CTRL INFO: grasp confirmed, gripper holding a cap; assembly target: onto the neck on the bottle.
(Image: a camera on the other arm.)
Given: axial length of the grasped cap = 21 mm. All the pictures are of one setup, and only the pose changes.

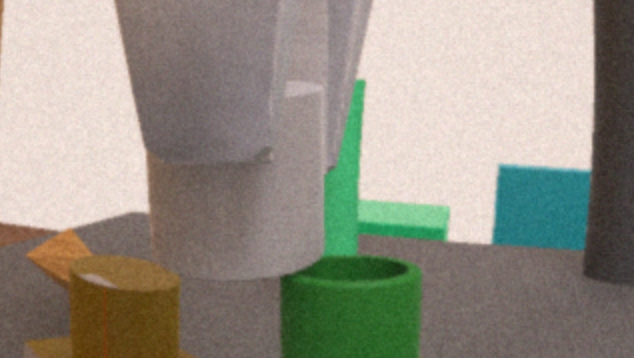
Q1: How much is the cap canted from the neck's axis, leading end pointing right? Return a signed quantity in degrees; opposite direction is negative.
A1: 1

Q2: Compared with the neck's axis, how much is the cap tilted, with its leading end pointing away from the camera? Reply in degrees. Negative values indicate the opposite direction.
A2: 8
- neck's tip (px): [351, 268]
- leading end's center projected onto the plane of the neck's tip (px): [238, 263]
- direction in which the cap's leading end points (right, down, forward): [0.01, 0.98, 0.18]

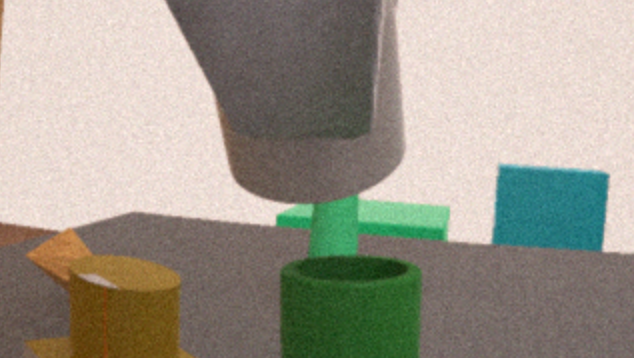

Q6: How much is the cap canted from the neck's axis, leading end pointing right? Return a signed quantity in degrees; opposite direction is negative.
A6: 6

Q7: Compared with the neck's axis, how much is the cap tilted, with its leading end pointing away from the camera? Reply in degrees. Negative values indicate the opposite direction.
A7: 29
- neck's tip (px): [351, 268]
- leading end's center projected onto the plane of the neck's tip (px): [317, 266]
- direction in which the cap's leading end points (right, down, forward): [0.12, 0.85, 0.51]

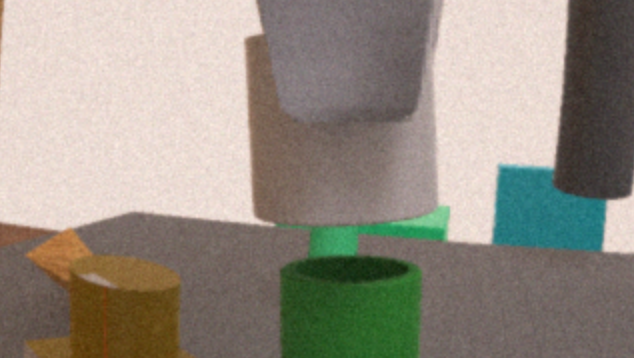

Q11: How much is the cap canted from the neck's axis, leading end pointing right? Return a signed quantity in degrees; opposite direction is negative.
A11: 3

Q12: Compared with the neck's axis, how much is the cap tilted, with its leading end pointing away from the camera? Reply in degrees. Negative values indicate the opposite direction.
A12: 1
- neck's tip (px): [351, 268]
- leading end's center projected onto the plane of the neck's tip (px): [345, 273]
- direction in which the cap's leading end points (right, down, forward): [0.05, 1.00, 0.06]

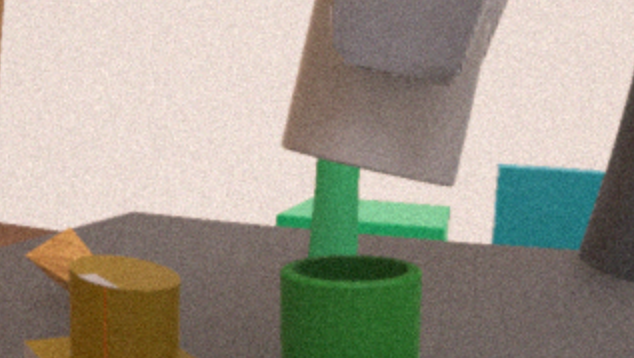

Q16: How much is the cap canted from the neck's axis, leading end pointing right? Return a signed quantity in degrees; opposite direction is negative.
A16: -13

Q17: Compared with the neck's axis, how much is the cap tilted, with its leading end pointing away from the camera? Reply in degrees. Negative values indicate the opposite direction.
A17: -2
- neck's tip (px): [351, 268]
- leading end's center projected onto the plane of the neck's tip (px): [366, 267]
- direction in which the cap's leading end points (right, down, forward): [-0.22, 0.97, 0.01]

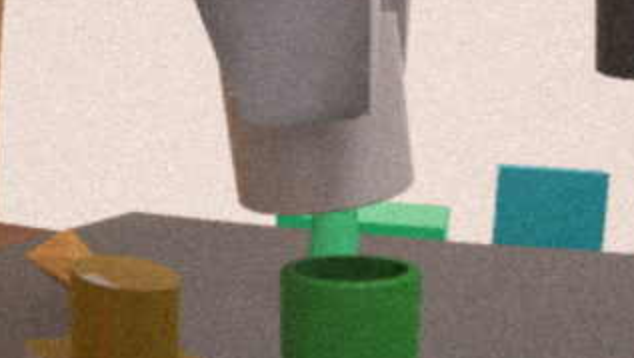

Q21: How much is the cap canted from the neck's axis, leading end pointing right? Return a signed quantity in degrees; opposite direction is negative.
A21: 7

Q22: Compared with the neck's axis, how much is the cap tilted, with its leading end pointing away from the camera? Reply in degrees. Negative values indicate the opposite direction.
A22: 8
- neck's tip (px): [351, 268]
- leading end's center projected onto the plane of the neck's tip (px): [326, 266]
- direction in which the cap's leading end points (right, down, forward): [0.13, 0.98, 0.17]

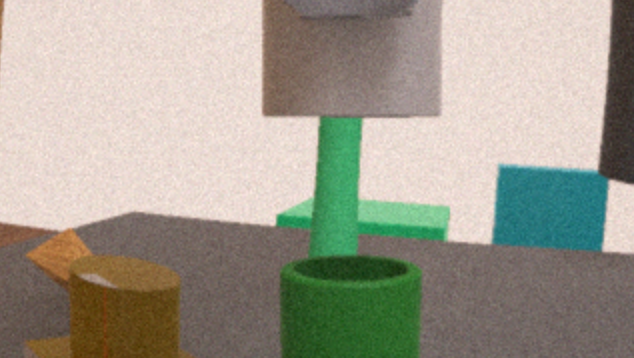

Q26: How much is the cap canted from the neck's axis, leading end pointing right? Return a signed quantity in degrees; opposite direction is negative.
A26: 0

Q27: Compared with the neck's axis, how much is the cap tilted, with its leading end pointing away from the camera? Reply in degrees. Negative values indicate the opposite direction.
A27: 0
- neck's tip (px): [351, 268]
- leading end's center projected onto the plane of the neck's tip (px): [351, 268]
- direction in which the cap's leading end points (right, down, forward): [0.00, 1.00, 0.04]

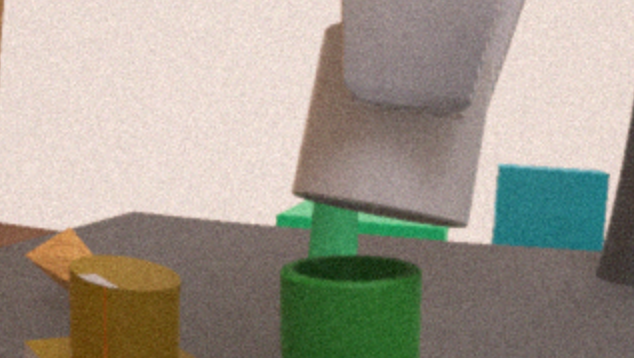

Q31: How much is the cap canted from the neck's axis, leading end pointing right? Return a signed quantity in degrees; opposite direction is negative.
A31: -11

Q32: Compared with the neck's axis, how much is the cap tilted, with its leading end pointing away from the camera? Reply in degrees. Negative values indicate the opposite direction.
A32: -11
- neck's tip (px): [351, 268]
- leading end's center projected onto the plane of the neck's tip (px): [378, 269]
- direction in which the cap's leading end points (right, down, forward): [-0.20, 0.97, -0.13]

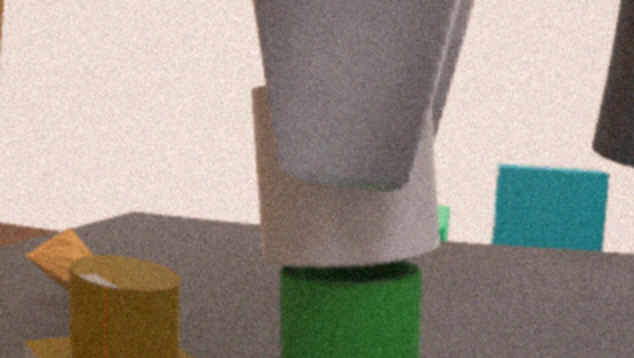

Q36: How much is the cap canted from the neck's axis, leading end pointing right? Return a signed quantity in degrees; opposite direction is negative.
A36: 4

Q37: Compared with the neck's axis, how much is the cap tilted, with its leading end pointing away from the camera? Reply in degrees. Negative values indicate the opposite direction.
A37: -2
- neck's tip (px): [351, 268]
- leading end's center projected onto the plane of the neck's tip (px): [351, 268]
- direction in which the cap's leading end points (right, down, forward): [0.07, 1.00, 0.00]
